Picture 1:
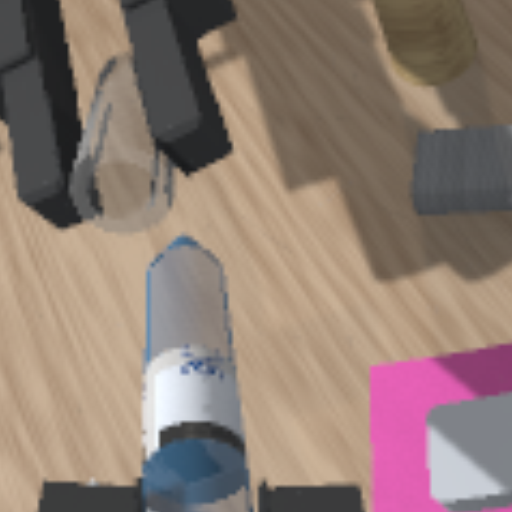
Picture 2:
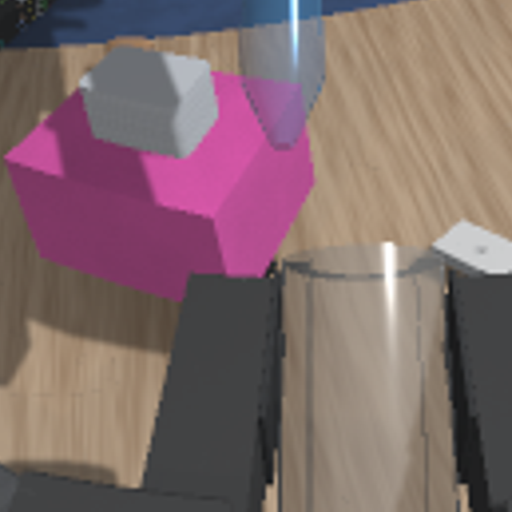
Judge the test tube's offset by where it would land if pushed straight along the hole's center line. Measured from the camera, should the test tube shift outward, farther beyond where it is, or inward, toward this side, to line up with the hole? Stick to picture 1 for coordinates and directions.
Outward
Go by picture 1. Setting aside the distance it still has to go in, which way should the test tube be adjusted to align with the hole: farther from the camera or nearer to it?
Farther
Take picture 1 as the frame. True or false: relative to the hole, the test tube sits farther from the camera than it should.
False
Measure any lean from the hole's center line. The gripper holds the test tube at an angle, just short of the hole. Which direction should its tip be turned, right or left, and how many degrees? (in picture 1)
Right, 2 degrees
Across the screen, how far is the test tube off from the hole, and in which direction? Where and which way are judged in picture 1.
13.2 mm to the right
